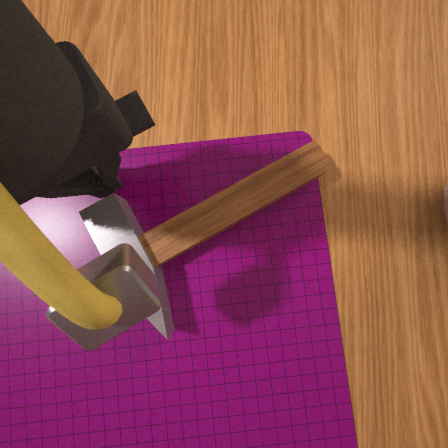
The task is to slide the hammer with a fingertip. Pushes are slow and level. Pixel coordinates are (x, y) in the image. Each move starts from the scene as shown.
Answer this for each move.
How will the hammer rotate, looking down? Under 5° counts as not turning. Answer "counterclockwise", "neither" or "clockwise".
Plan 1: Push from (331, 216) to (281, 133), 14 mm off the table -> counterclockwise
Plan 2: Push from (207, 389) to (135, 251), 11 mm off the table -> clockwise
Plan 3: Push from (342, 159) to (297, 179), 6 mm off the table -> neither
